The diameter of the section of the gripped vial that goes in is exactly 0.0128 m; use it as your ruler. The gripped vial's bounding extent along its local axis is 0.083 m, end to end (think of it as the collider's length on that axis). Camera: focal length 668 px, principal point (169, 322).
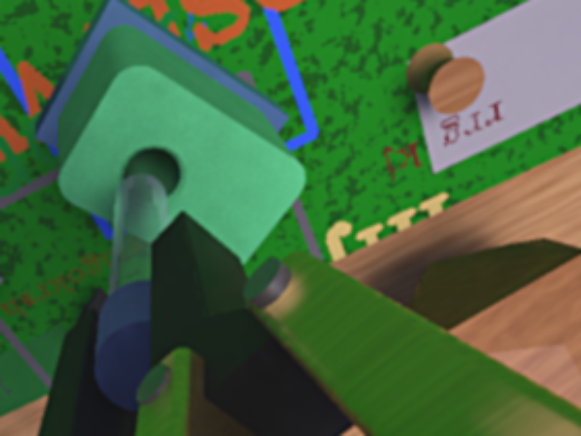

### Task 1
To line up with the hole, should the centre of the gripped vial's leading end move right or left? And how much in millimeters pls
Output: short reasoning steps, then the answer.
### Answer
Tip at (141, 197), hole at (152, 177)
Gap along the axis ≈ 5.9 mm
Pushed straight in, it lands at (138, 187)
Its miss has a component of 16.4 px left
Scale that way ≈ 3.87 px/mm
Offset = 16.4 / 3.87 = 4.2 mm
=> right, 4.2 mm
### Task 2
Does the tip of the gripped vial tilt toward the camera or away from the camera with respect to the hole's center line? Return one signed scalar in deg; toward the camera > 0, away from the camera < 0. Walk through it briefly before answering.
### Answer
Tip at (141, 197)
50 mm back along its center line: (144, 276)
If it were straight, that would be at (169, 312)
The difference has a component of 38.8 px toward the camera
At about 4.33 px/mm, that's 38.8 / 4.33 = 9.0 mm
Its tail end leans asin(9.0 / 50) = 10° that way, so its tip points away from the camera
=> -10
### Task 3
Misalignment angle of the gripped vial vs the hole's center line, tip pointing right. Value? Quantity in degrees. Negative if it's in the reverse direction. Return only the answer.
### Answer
3
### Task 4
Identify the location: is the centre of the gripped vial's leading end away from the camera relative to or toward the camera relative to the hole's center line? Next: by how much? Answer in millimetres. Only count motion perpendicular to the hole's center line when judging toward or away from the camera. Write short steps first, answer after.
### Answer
Tip at (141, 197), hole at (152, 177)
Gap along the axis ≈ 5.9 mm
Pushed straight in, it lands at (138, 187)
Its miss has a component of 5.8 px away from the camera
Scale that way ≈ 3.56 px/mm
Offset = 5.8 / 3.56 = 1.6 mm
=> away, 1.6 mm
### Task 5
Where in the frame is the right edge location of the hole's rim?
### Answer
(181, 170)
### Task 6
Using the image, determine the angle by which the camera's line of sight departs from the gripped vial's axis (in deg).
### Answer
17°
